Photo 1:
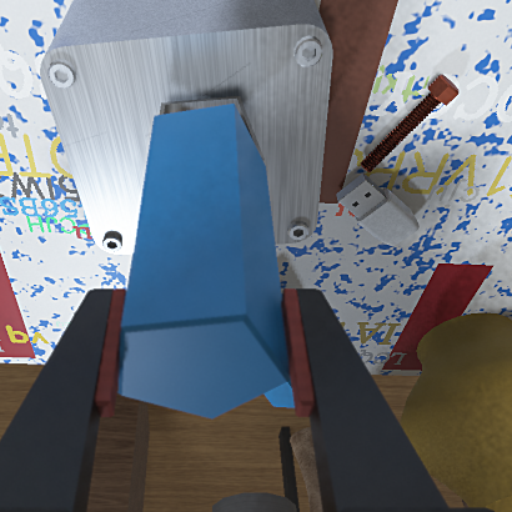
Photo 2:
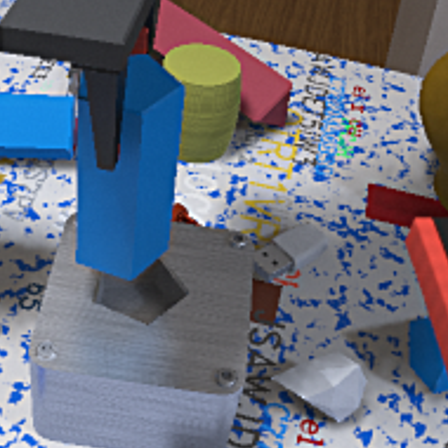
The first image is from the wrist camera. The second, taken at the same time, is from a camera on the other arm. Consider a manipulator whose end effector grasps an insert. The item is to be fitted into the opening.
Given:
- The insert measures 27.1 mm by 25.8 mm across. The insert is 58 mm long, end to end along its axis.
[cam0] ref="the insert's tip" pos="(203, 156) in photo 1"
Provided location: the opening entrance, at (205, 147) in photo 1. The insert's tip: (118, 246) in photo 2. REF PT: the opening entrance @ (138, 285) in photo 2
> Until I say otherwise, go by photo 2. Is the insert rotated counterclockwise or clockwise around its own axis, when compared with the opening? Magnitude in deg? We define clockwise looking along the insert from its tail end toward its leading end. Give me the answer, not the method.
counterclockwise, 4 degrees

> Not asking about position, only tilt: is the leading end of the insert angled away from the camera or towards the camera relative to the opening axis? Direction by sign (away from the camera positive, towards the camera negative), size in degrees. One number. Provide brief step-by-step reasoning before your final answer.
If it were straight, the insert would be seen about 45° from end-on
It's seen about 45° from end-on
Its tail end leans 45 - 45 = 0°
Final answer: 0

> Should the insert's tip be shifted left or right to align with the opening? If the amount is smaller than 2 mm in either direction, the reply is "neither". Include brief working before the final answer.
Leading end at (118, 246), opening at (138, 285)
Gap along the axis ≈ 14.9 mm
Pushed straight in, it lands at (116, 281)
Its miss has a component of 22.3 px left
Scale that way ≈ 3.32 px/mm
Offset = 22.3 / 3.32 = 6.7 mm
Final answer: right

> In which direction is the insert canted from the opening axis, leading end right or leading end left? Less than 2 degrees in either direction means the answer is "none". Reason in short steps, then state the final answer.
Leading end at (118, 246)
50 mm back along its center line: (126, 106)
If it were straight, that would be at (126, 105)
The difference has a component of 0.5 px left
At about 4.01 px/mm, that's 0.5 / 4.01 = 0.1 mm
Its tail end leans asin(0.1 / 50) = 0° that way
Final answer: none

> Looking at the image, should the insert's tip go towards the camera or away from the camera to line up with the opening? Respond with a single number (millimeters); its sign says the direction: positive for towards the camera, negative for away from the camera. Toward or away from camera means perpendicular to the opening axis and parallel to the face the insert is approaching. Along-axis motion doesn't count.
0.8
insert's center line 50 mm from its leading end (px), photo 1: (198, 332)
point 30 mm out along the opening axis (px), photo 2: (145, 212)
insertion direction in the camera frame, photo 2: [0.01, 0.72, 0.70]
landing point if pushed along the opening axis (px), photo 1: (203, 122)
